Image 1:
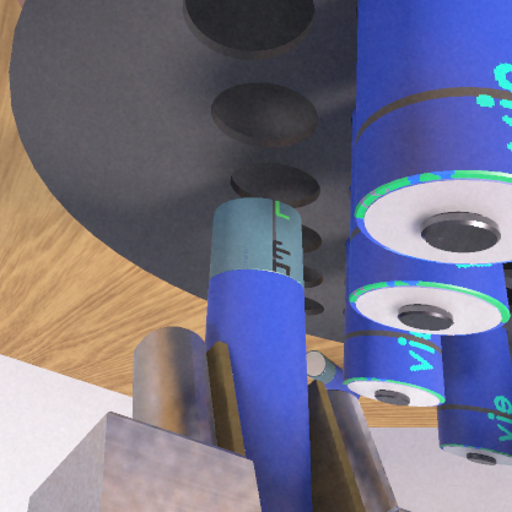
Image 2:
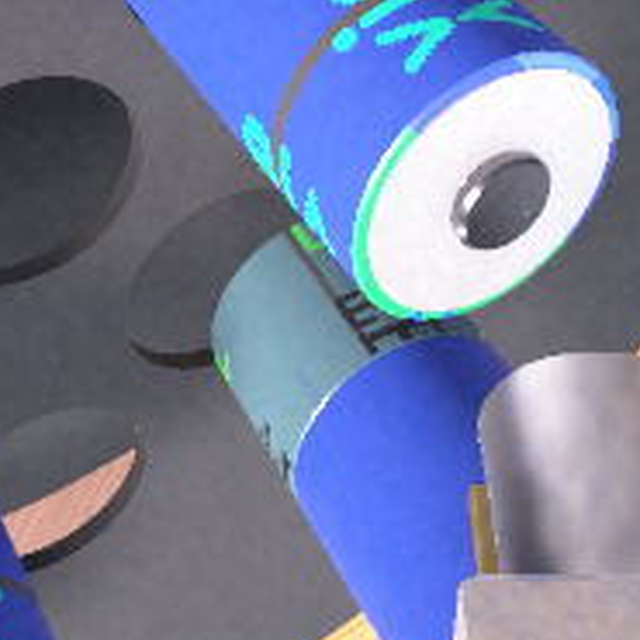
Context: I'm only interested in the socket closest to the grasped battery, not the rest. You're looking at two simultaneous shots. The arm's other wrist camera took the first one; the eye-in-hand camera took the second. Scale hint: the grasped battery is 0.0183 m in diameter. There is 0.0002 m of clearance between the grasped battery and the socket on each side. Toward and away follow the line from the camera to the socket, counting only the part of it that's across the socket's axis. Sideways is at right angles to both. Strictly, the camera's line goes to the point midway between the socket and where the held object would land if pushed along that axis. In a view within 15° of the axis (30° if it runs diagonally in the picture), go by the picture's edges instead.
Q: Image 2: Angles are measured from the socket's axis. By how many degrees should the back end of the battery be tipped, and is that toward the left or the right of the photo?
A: 2°, toward the right.

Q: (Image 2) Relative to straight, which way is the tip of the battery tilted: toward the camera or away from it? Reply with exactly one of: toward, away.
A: away

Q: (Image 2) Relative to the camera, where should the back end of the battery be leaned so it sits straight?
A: Away from the camera

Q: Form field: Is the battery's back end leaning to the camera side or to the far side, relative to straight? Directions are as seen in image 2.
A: The back end leans 6° to the camera side.

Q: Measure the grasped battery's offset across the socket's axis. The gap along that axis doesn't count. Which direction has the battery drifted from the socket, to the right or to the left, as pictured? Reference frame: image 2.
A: It has drifted to the right.

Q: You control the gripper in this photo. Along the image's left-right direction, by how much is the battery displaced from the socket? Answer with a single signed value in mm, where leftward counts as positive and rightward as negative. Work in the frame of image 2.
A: -4.6 mm

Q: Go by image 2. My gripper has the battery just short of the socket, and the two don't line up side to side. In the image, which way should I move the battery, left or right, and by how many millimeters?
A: Left, 4.6 mm
